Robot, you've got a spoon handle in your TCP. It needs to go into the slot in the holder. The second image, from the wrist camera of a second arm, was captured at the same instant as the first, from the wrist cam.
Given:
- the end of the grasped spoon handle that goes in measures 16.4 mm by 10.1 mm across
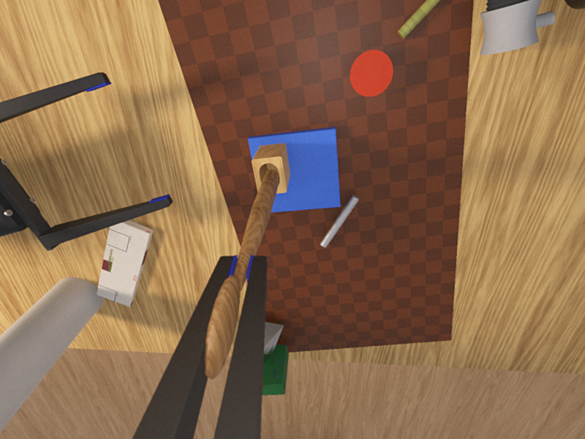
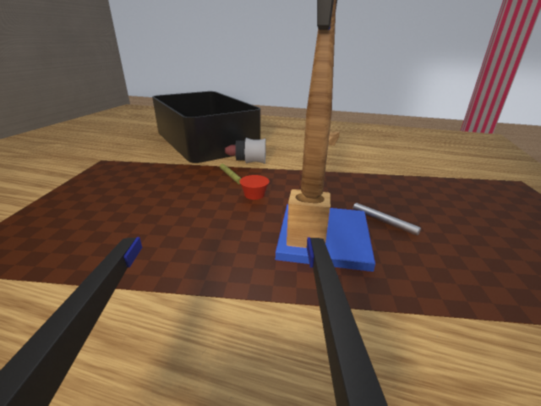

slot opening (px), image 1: (269, 176)
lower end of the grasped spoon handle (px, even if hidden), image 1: (272, 177)
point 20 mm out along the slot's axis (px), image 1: (265, 186)
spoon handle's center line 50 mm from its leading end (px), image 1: (262, 206)
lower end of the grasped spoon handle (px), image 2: (311, 196)
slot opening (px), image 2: (309, 197)
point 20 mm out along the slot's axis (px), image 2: (312, 173)
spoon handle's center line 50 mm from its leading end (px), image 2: (317, 129)
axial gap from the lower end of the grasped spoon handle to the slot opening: 0 mm
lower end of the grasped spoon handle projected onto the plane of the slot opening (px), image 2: (311, 196)
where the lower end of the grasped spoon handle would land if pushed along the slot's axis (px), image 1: (272, 177)

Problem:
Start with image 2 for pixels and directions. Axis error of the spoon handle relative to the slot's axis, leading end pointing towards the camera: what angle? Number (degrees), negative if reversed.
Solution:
0

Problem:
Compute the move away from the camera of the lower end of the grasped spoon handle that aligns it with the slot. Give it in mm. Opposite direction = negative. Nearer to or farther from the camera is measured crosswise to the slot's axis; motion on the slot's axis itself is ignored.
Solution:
-2

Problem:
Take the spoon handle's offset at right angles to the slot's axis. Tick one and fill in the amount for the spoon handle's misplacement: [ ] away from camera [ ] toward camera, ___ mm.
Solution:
Away from camera, 2 mm

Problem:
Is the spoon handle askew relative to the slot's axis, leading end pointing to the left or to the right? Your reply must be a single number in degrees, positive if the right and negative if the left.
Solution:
0

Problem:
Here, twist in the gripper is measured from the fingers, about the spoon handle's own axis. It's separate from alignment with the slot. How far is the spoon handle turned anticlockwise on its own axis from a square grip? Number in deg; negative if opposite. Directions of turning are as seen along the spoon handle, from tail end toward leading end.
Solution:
0

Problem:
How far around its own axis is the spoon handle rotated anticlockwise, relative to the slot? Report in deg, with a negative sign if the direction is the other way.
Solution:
-7

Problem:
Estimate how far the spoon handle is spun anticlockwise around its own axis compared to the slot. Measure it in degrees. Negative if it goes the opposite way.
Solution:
-7
